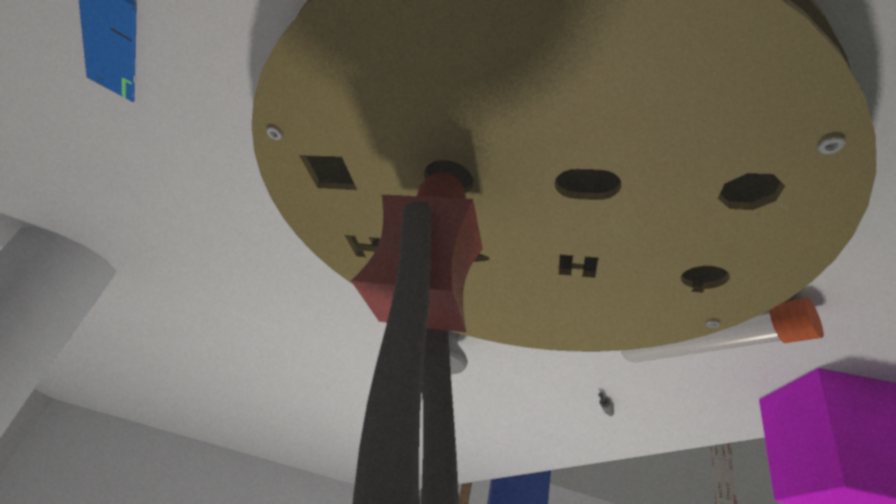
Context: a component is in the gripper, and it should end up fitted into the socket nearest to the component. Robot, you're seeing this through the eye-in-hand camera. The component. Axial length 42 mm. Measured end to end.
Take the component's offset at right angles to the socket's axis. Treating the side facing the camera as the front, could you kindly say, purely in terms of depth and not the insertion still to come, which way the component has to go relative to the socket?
Toward the front
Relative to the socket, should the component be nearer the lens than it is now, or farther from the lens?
Nearer
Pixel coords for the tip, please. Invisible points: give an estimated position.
[444, 185]
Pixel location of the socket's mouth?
[448, 178]
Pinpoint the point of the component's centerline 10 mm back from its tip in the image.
[438, 210]
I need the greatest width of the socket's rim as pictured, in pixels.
51
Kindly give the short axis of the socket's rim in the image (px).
34
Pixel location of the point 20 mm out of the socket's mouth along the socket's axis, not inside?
[433, 229]
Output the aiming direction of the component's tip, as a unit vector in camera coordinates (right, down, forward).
[0.20, -0.83, 0.52]
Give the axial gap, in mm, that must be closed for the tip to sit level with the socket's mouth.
1.4 mm
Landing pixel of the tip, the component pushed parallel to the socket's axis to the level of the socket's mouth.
[445, 181]
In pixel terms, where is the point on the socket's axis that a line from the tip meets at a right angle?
[447, 181]
